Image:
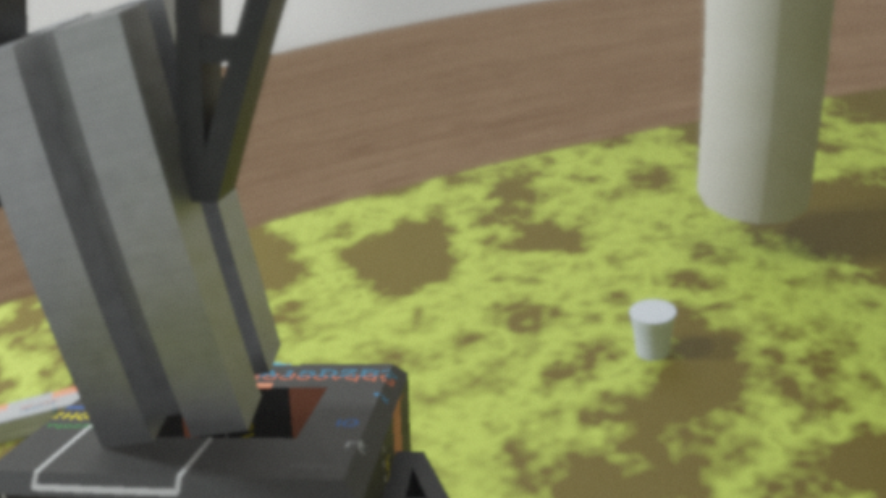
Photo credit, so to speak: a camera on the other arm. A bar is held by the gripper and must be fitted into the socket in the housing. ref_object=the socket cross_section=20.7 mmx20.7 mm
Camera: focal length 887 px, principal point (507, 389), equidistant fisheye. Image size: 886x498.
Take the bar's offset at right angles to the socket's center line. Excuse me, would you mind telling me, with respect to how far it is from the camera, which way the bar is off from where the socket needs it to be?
Too near the camera
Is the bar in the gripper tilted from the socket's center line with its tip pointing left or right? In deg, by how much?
13 degrees right
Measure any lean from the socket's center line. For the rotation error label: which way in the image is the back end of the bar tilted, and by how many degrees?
Left, 13°
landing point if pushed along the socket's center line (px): (197, 423)
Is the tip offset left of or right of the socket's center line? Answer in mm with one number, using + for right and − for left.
-5.8
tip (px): (194, 394)
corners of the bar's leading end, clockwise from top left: (151, 364), (281, 344), (247, 430), (102, 448)
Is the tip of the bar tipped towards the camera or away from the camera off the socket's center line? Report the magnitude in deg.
11 degrees away
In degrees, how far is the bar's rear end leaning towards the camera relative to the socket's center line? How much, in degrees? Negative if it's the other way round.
+11
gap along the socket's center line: 4.1 mm
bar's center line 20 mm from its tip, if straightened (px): (180, 239)
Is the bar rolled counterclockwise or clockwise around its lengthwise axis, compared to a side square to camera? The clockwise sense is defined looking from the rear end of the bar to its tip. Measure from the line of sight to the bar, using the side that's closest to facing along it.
clockwise
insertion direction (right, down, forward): [0.00, 0.95, 0.31]
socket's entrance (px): (239, 410)
